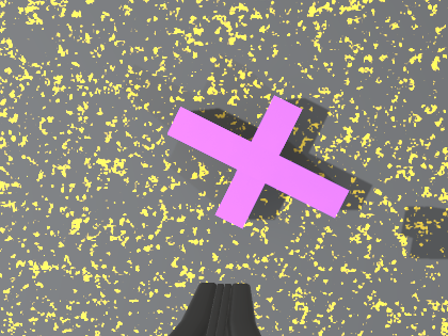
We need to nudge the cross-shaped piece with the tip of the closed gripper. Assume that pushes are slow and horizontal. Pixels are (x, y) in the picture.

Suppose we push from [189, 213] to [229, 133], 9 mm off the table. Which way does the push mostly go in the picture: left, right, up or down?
up

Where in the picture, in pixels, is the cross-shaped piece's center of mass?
[258, 161]

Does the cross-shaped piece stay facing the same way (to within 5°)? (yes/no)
no
